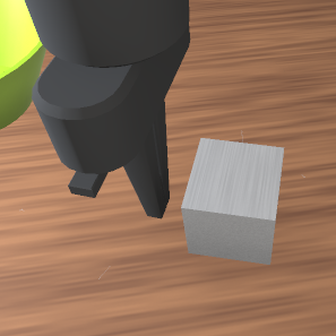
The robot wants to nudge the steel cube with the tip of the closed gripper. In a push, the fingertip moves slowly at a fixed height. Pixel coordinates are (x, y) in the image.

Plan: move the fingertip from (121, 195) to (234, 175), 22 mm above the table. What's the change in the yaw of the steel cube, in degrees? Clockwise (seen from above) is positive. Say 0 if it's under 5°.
28
